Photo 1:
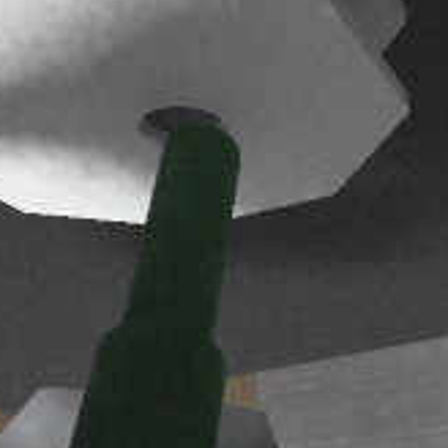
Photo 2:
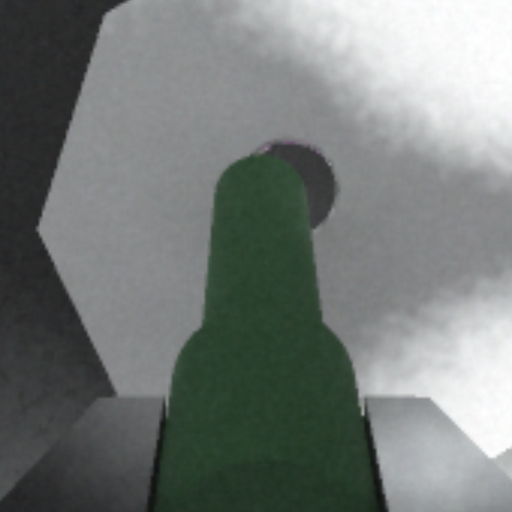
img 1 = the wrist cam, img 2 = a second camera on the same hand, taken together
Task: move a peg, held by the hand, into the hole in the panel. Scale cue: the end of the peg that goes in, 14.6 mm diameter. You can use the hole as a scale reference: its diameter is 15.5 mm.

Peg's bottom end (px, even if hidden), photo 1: [202, 154]
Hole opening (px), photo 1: [181, 129]
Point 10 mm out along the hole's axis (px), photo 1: [181, 179]
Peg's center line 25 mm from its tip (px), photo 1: [184, 246]
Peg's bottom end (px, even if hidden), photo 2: [260, 196]
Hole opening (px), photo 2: [288, 188]
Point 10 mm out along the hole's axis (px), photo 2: [282, 184]
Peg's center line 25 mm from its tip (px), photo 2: [261, 271]
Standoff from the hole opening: 5.9 mm
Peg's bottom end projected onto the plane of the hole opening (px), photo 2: [264, 198]
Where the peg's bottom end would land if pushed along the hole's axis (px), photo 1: [202, 125]
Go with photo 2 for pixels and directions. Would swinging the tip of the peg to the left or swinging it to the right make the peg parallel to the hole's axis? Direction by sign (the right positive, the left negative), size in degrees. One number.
6.3
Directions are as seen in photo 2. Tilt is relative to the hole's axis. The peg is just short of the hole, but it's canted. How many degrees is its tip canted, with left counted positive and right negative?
+6.3°
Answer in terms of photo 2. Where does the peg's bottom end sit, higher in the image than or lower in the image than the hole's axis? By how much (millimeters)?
Lower, 1.6 mm
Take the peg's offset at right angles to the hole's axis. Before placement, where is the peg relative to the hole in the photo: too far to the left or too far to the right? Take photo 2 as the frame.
It's too far to the left.
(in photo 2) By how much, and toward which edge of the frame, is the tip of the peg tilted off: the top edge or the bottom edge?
26.9° toward the top edge
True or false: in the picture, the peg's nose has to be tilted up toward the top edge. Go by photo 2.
False
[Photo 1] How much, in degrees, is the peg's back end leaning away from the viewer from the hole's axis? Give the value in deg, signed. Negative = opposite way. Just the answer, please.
-26.7
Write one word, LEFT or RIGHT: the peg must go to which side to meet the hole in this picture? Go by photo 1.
LEFT
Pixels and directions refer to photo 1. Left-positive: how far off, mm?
-3.9 mm
